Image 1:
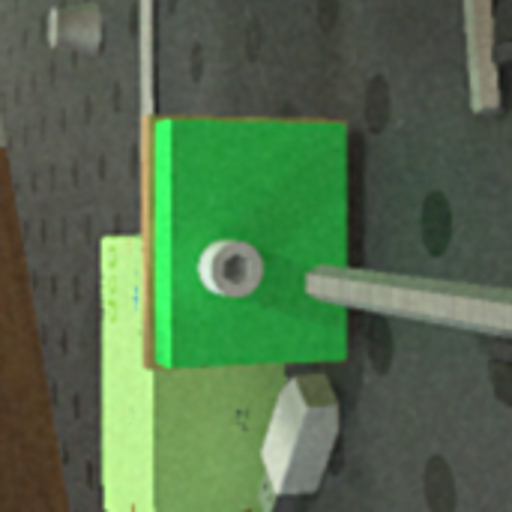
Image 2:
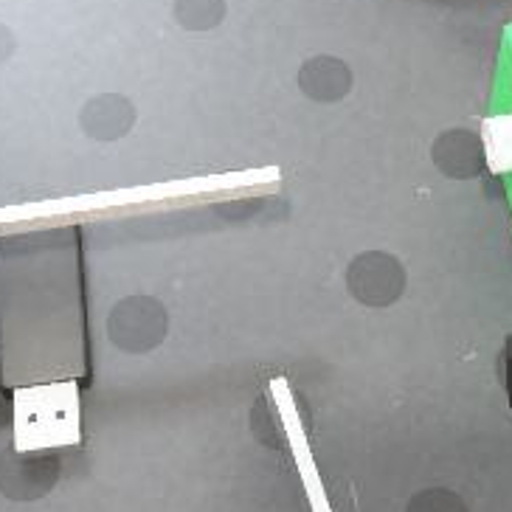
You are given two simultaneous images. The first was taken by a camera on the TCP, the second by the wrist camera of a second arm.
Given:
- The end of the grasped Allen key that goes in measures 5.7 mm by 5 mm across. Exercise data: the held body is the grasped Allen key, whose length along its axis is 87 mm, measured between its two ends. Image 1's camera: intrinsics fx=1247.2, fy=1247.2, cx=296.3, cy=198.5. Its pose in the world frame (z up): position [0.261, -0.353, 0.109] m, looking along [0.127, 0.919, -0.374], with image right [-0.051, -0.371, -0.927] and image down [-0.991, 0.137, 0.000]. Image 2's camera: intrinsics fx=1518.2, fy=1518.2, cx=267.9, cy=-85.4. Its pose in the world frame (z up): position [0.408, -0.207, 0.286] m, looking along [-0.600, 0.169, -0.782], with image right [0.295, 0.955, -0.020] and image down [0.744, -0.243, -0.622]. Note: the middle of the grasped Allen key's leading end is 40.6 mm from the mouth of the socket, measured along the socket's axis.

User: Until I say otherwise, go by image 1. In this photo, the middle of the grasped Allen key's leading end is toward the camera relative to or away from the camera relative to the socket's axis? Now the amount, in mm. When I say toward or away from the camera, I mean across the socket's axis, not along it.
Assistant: 0.0 mm

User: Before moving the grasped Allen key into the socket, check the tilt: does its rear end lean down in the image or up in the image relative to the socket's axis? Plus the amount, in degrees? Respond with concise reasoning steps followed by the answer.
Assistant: Tip at [319, 282]
50 mm back along its center line: [477, 308]
If it were straight, that would be at [477, 307]
The difference has a component of 0.6 px down in the image
At about 8.08 px/mm, that's 0.6 / 8.08 = 0.1 mm
Its rear end leans asin(0.1 / 50) = 0° that way
So: 0°
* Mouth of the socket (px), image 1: [236, 269]
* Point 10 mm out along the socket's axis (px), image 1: [254, 272]
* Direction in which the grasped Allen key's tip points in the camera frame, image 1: [-0.37, 0.00, 0.93]
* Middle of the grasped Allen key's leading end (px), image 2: [280, 178]
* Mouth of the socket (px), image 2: [489, 146]
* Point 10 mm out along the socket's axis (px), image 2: [438, 154]
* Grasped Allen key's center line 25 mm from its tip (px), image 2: [148, 199]
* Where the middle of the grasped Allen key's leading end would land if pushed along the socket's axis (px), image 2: [489, 146]
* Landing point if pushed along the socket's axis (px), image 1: [236, 269]
